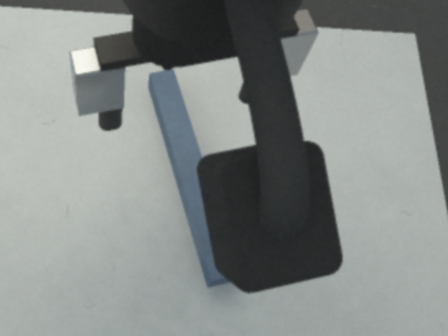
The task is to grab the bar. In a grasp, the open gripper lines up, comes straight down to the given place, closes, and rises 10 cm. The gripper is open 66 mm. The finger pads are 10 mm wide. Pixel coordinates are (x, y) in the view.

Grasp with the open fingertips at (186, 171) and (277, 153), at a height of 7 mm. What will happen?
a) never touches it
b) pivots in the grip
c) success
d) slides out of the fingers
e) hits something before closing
e
